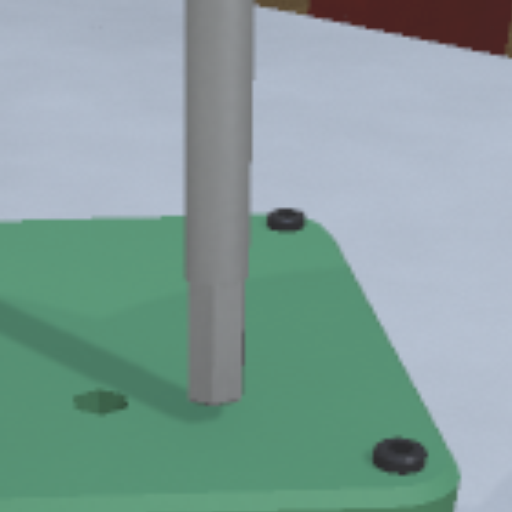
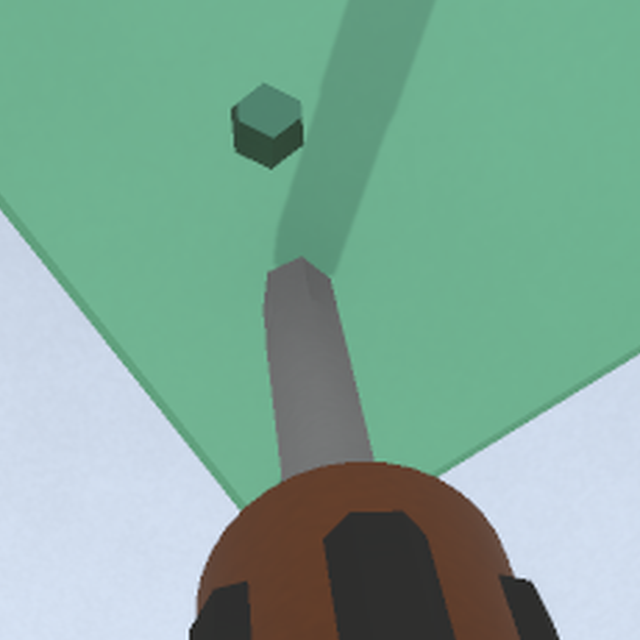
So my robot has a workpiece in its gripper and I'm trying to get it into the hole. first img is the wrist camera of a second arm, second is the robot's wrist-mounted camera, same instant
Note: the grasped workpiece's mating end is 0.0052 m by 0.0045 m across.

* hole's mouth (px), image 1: [100, 402]
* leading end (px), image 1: [215, 398]
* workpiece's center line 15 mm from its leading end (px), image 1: [217, 211]
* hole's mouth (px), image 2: [267, 126]
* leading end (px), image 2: [296, 293]
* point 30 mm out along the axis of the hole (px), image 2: [250, 316]
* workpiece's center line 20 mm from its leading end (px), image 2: [314, 394]
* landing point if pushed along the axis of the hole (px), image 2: [296, 282]
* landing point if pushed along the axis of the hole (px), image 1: [214, 419]
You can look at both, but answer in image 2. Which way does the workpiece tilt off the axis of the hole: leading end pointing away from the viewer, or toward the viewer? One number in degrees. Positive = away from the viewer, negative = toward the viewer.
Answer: +6.1
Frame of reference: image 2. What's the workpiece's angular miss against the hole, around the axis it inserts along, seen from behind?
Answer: 12.9 degrees clockwise
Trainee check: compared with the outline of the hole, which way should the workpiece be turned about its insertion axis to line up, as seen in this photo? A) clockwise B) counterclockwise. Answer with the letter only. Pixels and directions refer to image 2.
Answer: B
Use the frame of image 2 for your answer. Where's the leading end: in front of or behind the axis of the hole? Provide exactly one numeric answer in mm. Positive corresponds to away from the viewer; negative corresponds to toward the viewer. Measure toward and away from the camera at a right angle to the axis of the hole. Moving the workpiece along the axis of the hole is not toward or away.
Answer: +10.3
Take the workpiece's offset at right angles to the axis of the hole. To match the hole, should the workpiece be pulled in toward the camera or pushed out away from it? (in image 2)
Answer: Pulled in
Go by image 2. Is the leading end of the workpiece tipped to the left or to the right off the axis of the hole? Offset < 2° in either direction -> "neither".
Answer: left
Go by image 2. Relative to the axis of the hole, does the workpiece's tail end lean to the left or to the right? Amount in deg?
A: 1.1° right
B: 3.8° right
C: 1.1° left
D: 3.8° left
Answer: B
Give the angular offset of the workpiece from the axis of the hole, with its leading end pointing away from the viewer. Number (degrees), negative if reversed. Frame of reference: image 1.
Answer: -6.5
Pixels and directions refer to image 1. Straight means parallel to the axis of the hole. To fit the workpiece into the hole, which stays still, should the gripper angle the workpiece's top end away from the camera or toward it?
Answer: Angle the top end 6.5 degrees toward the camera.
